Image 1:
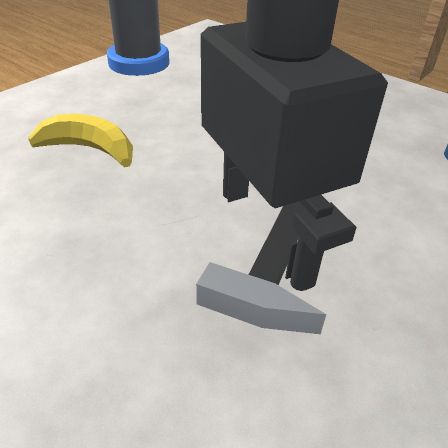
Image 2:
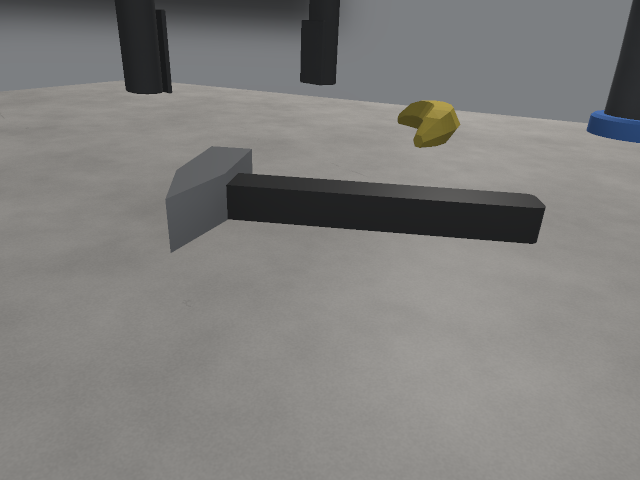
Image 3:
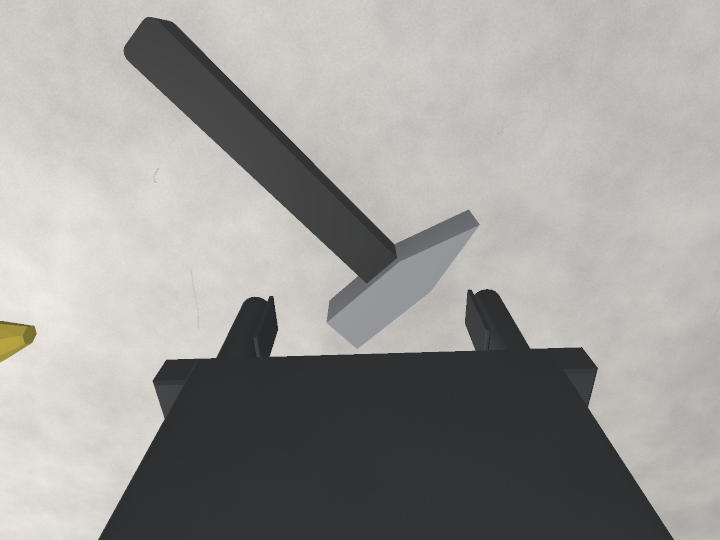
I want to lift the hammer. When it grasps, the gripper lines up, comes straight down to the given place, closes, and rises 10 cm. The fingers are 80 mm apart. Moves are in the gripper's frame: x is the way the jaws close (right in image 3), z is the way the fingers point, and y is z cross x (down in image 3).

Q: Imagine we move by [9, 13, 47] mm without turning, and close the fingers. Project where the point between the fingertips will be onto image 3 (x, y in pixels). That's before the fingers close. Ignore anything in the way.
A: [386, 282]

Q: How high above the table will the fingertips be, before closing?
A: 14 mm

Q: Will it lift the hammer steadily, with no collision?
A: Yes
